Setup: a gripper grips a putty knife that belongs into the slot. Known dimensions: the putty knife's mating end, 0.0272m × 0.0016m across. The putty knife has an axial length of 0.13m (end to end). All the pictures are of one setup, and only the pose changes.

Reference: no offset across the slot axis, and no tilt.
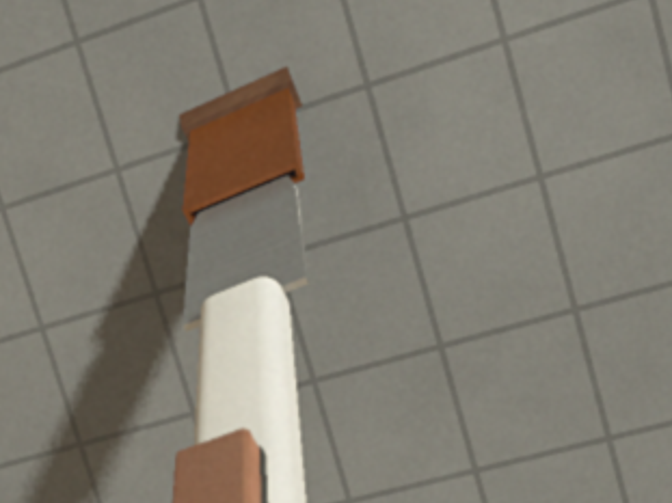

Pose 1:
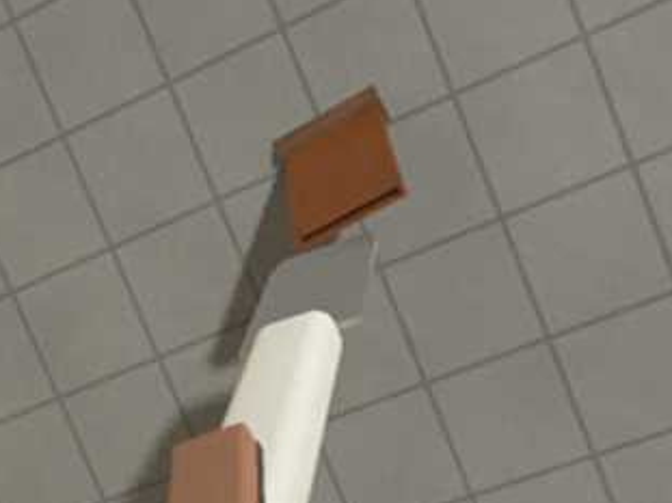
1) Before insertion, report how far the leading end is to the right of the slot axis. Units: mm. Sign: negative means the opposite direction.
-7.0
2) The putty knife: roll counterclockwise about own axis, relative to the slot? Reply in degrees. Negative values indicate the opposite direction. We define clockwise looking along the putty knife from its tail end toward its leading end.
-7
